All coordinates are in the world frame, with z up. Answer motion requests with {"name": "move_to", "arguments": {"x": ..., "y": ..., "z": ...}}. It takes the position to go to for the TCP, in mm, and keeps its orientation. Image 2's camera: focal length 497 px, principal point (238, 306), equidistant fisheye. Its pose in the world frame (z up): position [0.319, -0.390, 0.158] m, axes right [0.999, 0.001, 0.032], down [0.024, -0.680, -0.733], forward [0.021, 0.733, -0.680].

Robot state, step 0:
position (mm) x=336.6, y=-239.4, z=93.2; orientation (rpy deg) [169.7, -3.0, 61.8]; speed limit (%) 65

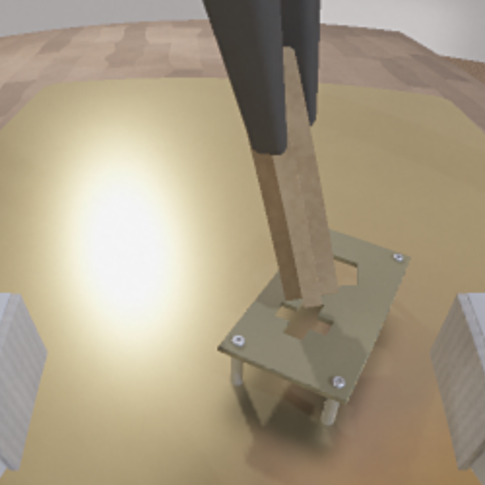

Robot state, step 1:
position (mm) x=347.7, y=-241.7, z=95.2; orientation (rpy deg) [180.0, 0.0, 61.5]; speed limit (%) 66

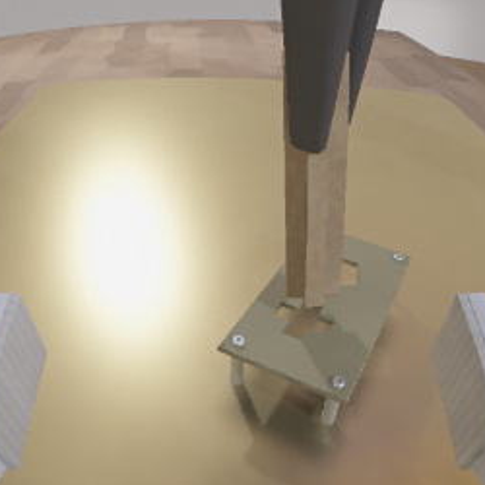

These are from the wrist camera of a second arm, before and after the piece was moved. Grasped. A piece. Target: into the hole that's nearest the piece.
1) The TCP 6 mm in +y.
{"name": "move_to", "arguments": {"x": 347.7, "y": -235.7, "z": 95.2}}

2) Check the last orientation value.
[180.0, 0.0, 61.5]

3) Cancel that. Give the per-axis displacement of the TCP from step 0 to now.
x=11.1, y=-2.3, z=2.0

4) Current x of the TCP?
347.7
